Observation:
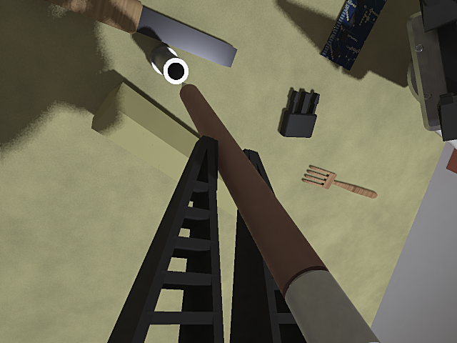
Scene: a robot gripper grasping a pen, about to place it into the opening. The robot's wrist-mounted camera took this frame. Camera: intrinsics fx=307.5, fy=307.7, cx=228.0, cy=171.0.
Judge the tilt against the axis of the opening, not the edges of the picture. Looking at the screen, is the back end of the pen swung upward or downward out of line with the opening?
downward
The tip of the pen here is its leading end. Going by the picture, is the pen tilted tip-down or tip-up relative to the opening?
tip-up
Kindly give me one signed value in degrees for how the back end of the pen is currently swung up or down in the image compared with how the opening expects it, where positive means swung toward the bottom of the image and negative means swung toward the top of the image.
+4°
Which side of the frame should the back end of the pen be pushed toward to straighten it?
Right
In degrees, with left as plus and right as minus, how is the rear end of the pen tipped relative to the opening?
+2°
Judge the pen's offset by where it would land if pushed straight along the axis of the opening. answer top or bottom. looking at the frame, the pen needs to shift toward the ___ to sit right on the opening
top
